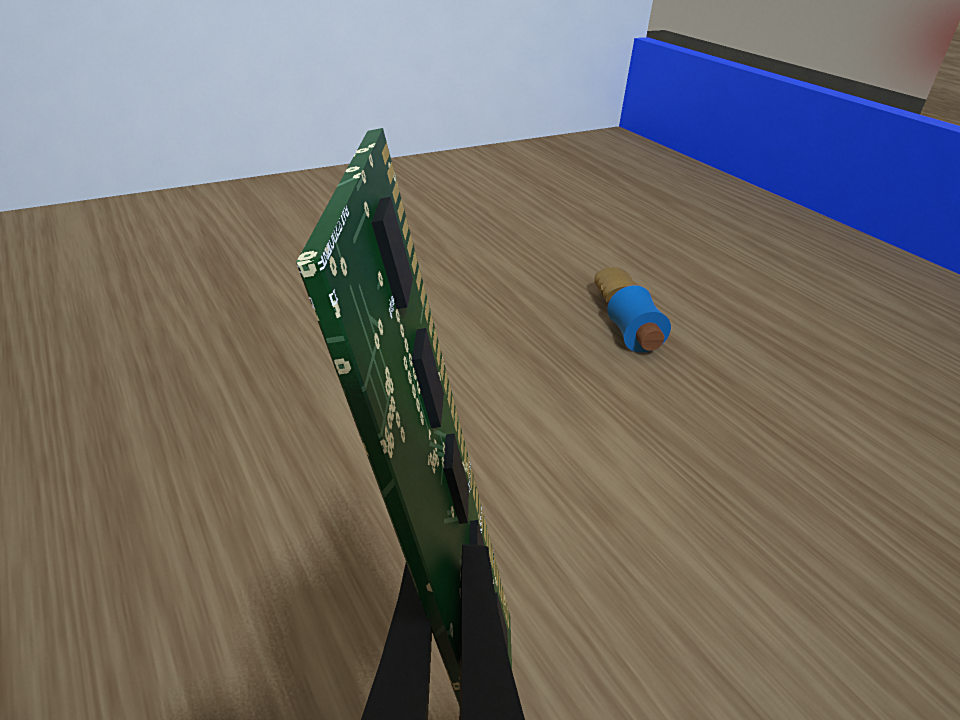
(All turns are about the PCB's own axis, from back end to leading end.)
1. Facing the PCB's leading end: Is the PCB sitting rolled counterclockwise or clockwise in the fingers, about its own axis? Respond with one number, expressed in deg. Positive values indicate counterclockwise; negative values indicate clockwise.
-13

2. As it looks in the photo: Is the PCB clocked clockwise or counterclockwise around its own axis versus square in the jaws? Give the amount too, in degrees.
13° counterclockwise
